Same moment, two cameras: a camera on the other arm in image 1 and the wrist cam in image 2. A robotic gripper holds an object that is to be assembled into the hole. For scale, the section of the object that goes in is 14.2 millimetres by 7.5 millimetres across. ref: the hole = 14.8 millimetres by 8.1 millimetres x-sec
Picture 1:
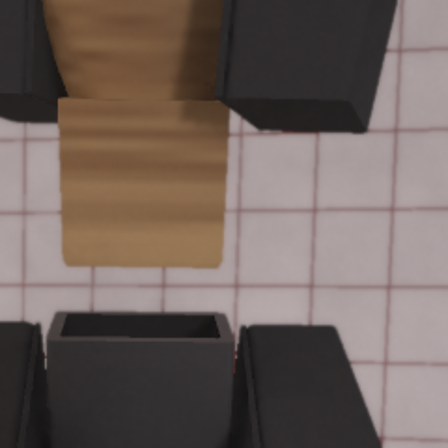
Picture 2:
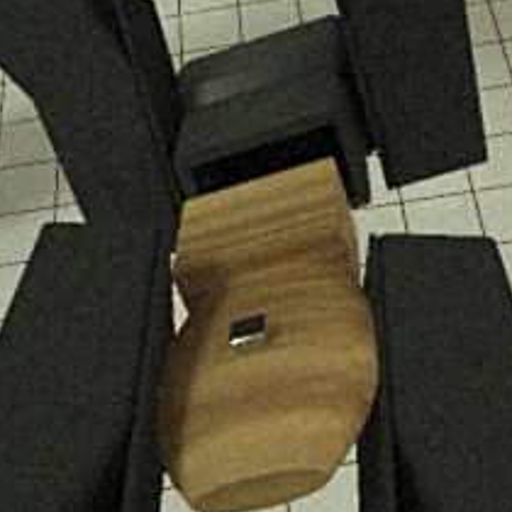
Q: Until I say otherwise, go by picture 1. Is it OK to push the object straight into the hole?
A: Yes. It's lined up and straight, so guide it straight in.
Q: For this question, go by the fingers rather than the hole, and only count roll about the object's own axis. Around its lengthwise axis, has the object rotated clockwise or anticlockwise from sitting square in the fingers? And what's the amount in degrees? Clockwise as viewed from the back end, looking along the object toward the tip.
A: anticlockwise, 20°
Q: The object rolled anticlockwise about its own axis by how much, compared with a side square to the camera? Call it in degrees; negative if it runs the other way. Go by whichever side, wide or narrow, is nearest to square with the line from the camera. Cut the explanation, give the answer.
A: 0
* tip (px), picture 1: (142, 259)
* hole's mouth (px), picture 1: (140, 325)
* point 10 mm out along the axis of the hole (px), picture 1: (141, 218)
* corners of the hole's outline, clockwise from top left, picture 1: (67, 313), (214, 315), (221, 338), (59, 336)
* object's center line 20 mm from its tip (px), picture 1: (145, 15)
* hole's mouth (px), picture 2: (273, 181)
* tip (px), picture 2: (271, 212)
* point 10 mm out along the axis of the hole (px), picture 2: (272, 231)
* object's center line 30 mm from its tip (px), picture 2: (263, 415)
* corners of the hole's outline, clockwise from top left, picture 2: (187, 167), (334, 121), (358, 195), (216, 237)
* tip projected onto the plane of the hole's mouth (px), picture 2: (272, 182)
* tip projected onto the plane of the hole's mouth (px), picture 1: (141, 325)
